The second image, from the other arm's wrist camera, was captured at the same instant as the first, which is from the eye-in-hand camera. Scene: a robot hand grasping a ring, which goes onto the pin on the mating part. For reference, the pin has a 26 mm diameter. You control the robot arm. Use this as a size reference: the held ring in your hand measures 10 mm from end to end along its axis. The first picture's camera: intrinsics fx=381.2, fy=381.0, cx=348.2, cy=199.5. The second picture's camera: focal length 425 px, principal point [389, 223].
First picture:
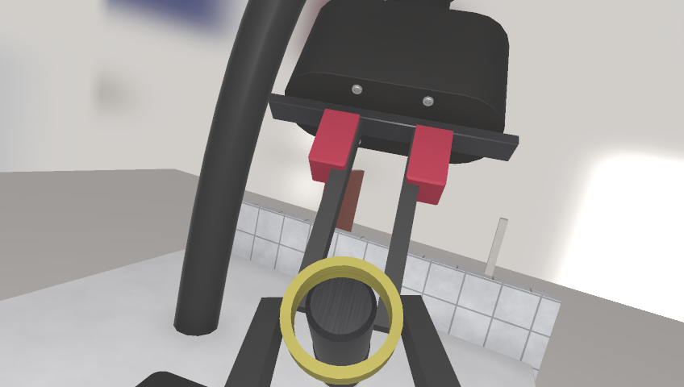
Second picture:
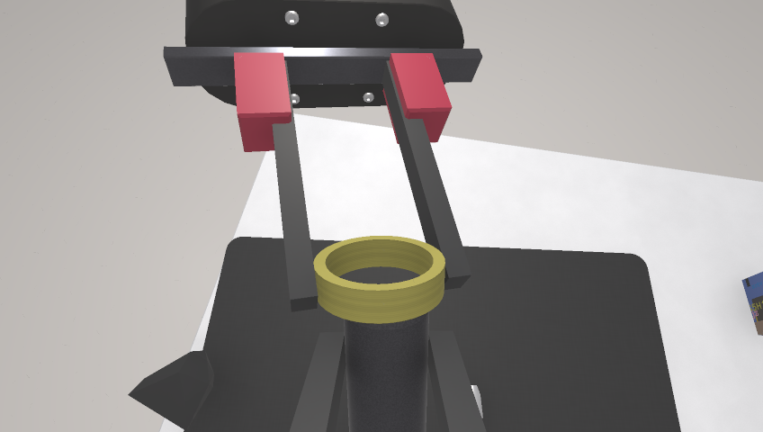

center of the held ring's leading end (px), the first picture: [341, 321]
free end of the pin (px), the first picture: [341, 302]
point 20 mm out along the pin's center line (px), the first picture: [340, 280]
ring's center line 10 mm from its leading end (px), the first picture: [341, 312]
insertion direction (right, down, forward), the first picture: [-0.01, 0.57, 0.82]
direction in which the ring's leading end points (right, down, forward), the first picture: [-0.01, 0.57, 0.82]
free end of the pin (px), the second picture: [386, 299]
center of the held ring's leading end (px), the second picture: [379, 289]
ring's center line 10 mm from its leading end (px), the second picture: [379, 259]
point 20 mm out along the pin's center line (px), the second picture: [385, 237]
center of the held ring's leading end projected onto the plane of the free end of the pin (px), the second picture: [380, 289]
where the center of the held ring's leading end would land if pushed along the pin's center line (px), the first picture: [341, 321]
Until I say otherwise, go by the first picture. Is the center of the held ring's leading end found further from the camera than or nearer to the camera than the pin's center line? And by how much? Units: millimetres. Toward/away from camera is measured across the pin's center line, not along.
nearer, 6.7 mm
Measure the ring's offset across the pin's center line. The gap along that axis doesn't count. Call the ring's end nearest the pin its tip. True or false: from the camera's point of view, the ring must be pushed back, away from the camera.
True
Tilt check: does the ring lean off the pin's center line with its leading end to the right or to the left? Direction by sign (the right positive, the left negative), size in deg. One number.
0
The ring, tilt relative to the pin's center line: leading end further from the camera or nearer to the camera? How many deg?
0°
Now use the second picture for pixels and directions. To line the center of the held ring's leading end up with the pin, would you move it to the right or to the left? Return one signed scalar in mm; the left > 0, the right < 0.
-1.9
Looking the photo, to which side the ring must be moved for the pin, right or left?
Right
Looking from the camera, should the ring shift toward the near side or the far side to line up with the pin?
Near side
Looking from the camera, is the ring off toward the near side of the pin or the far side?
Far side
